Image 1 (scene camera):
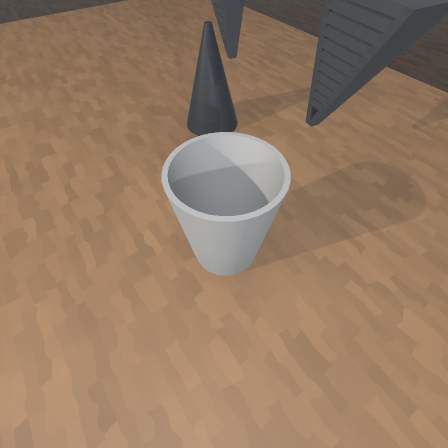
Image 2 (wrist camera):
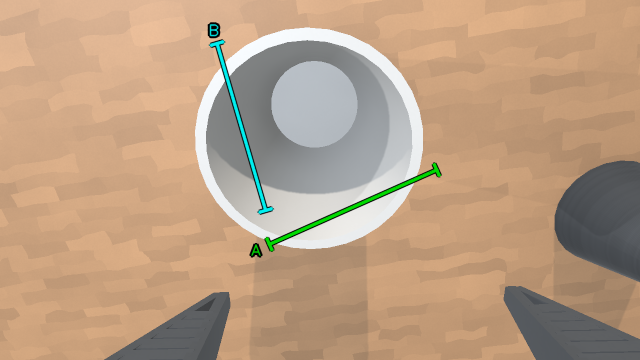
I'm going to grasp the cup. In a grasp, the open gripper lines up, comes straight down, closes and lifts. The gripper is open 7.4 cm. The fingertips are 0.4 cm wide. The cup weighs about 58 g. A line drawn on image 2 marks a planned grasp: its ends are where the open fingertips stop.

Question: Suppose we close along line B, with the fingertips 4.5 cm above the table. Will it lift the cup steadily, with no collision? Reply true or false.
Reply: false
